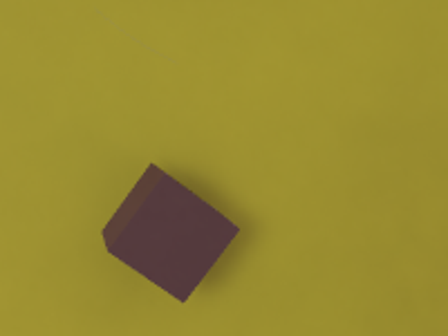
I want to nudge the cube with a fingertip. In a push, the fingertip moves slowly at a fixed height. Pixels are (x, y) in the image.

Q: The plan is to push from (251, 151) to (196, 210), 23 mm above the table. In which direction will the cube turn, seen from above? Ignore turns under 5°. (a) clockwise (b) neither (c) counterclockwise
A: b
